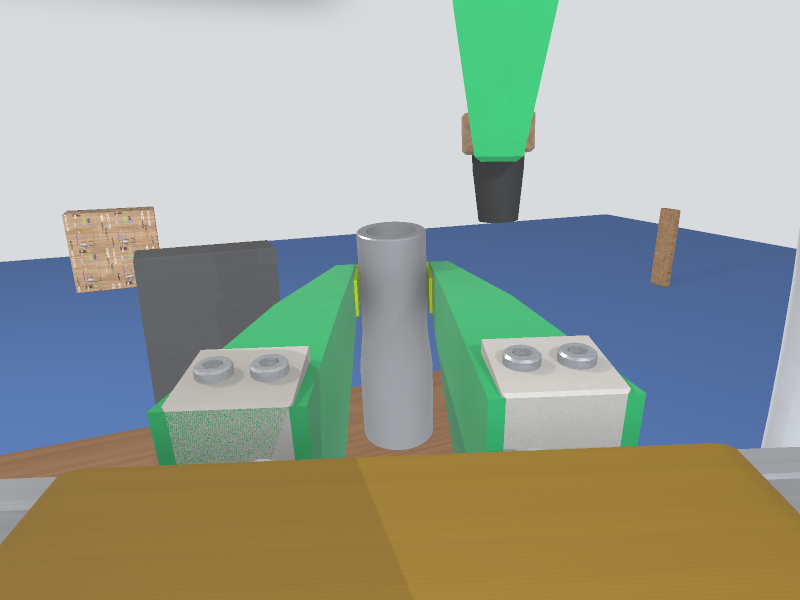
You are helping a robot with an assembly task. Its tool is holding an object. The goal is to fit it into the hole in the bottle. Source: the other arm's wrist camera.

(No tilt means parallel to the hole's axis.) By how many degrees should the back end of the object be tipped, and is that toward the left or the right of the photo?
2°, toward the right.
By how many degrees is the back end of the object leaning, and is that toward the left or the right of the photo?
2°, toward the left.
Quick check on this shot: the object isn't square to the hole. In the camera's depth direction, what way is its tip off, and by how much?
Toward the camera, 6°
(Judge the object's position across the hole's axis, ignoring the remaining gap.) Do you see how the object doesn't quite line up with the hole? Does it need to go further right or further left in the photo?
It needs to go further left.
